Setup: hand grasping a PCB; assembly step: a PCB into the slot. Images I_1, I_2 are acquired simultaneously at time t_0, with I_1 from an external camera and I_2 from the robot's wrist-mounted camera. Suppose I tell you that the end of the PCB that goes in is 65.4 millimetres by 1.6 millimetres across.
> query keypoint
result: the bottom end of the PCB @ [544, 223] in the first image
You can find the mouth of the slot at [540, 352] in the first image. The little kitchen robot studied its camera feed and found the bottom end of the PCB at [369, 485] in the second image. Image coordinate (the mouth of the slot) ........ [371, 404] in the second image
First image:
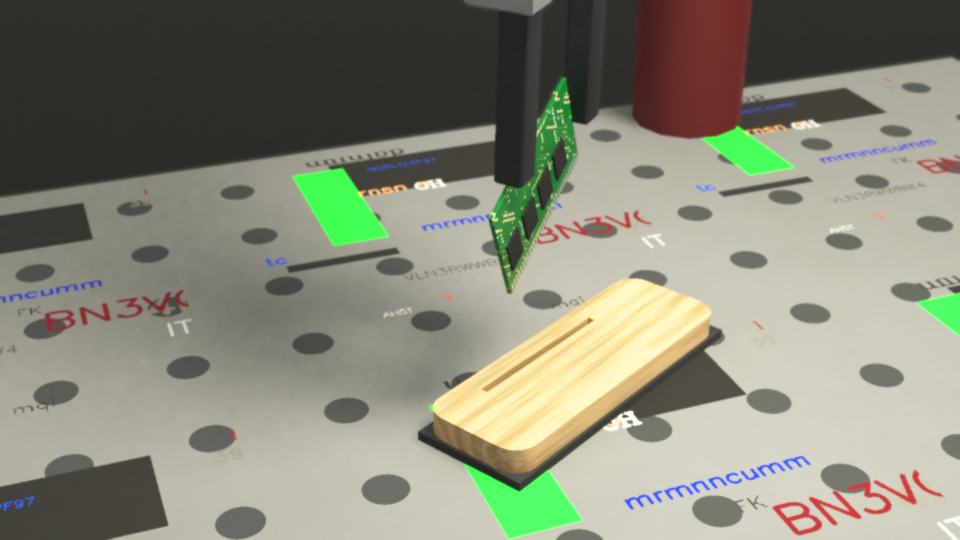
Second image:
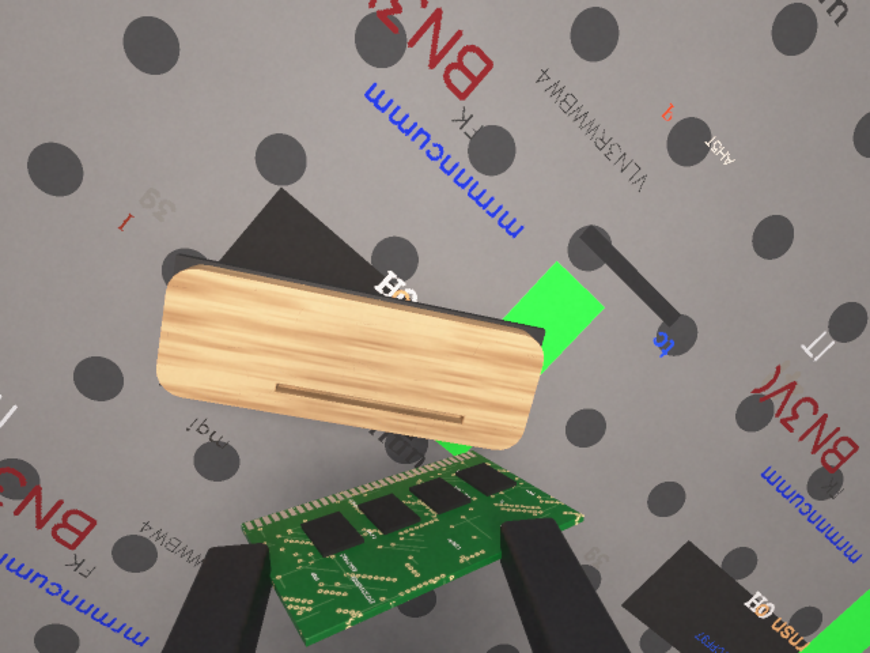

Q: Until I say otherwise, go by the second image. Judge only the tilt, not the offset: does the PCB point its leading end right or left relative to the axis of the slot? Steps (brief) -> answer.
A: Leading end at [369, 485]
30 mm back along its center line: [431, 540]
If it were straight, that would be at [369, 559]
The difference has a component of 62.6 px right
At about 4.73 px/mm, that's 62.6 / 4.73 = 13.2 mm
Its tail end leans asin(13.2 / 30) = 26° that way, so its leading end points left
=> Left

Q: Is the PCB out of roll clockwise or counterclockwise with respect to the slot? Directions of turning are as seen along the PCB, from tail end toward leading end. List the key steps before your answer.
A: Across its leading end, its midline runs from [246, 524] to [468, 453]
Matched to the slot, that would run from [246, 492] to [466, 479]
So it's rolled about 14° counterclockwise
=> Counterclockwise

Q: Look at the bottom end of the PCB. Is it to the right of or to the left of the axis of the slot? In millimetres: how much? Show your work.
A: Leading end at [369, 485], slot at [371, 404]
Gap along the axis ≈ 55.3 mm
Pushed straight in, it lands at [370, 404]
Its miss has a component of 1.3 px left
Scale that way ≈ 2.86 px/mm
Offset = 1.3 / 2.86 = 0.5 mm
=> 0.5 mm left

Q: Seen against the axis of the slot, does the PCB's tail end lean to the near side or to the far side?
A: Near side
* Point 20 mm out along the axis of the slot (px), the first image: [541, 307]
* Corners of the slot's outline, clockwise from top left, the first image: [480, 388], [588, 316], [594, 319], [487, 391]
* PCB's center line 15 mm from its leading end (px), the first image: [538, 197]
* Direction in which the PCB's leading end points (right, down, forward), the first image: [0.16, 0.58, 0.80]
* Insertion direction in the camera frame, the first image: [0.00, 0.88, 0.48]
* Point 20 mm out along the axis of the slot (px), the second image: [371, 428]
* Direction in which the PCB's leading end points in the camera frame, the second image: [-0.53, -0.16, 0.83]
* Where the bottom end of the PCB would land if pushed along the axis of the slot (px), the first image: [540, 352]
